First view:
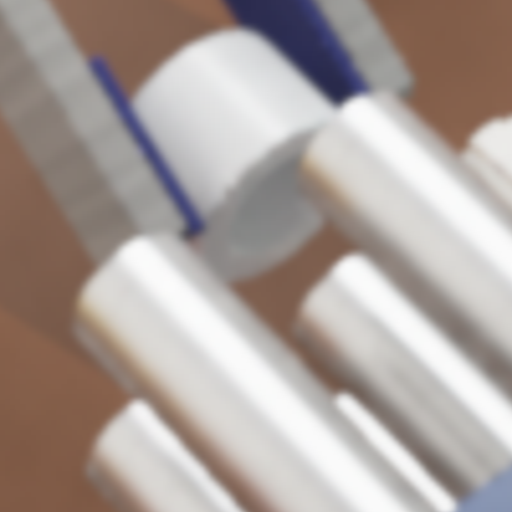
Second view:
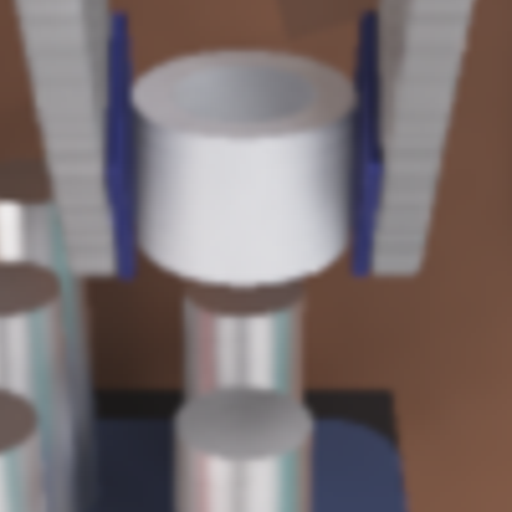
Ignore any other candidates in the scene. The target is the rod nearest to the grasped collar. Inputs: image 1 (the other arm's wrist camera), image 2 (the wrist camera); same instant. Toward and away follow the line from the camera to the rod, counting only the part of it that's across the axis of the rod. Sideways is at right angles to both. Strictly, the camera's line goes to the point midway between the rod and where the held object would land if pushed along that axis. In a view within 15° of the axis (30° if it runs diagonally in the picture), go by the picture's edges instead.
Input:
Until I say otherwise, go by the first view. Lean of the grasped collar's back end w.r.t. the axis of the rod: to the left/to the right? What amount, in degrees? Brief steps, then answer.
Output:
Leading end at [281, 203]
10 mm back along its center line: [222, 144]
If it were straight, that would be at [222, 144]
The difference has a component of 0.2 px to the right
At about 9.36 px/mm, that's 0.2 / 9.36 = 0.0 mm
Its back end leans asin(0.0 / 10) = 0° that way
So: 0°

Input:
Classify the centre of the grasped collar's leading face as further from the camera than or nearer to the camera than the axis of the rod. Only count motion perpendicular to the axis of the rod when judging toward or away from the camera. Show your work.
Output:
The first view: leading end at [281, 203], rod at [342, 300]
The second view: leading end at [243, 233], rod at [243, 288]
Let g be the gap along the axis, d the offset away from the first view's camera, and s the offset to the right in the first view
s ≈ 2.7 mm
In the first view it looks 11.7 mm out along the axis: 0.91 g - 0.41 d = 11.7
In the second view it looks 5.7 mm out along the axis: 0.87 g + 0.44 d - 0.2 s = 5.7
Solving: g = 10.2 mm, d = -5.9 mm
So: Nearer
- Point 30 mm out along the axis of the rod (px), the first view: [168, 124]
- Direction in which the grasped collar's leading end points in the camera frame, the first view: [0.63, 0.62, -0.46]
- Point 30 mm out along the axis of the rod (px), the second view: [244, 25]
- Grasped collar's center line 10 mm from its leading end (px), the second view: [243, 143]
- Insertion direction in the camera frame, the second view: [0.01, 0.82, 0.57]
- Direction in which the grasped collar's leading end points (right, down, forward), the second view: [0.01, 0.82, 0.57]
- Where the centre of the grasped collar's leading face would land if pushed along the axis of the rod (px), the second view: [243, 317]
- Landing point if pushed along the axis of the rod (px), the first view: [343, 265]
